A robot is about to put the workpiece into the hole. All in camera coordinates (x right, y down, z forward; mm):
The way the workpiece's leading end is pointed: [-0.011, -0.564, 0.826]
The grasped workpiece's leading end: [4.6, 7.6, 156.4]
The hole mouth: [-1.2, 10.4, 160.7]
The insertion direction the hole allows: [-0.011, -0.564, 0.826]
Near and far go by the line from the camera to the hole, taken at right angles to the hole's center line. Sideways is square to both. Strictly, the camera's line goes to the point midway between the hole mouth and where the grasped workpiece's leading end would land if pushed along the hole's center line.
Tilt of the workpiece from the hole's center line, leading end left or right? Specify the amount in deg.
0°
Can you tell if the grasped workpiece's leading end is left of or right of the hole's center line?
Right
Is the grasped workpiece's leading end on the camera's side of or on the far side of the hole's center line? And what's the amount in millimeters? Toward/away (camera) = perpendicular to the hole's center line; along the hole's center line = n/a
Camera's side, 4.6 mm
